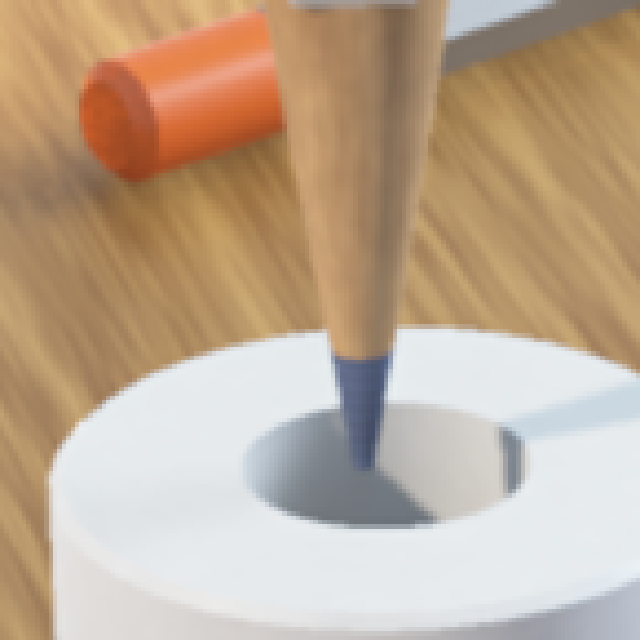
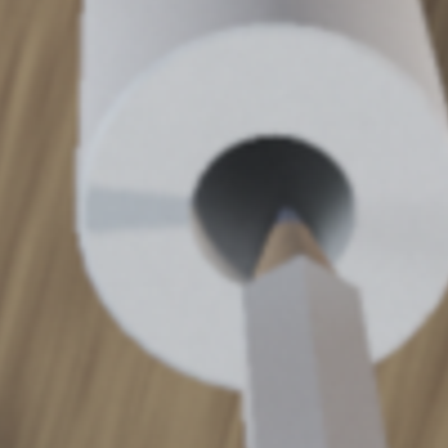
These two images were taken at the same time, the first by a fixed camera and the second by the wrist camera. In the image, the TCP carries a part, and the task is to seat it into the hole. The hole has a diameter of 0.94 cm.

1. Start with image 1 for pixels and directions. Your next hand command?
It's lined up and straight, so push it straight in.

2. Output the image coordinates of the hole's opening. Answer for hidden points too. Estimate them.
[385, 464]

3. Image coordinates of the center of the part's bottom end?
[363, 465]

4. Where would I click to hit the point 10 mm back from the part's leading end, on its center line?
[359, 172]

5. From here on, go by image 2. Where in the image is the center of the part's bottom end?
[287, 214]

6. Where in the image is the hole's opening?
[273, 213]

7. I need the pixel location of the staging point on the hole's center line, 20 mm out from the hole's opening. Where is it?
[287, 339]

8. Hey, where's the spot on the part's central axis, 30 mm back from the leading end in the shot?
[311, 415]

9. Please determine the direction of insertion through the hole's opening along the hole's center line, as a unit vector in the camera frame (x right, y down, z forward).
[-0.10, -0.35, 0.93]

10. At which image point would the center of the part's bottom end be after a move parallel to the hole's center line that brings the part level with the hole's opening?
[287, 214]

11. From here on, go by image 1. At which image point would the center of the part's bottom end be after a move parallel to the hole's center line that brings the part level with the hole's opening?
[363, 469]

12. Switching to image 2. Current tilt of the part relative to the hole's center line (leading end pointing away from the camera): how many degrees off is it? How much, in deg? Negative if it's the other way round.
0

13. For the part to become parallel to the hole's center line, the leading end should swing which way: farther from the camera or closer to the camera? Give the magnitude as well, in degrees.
0°
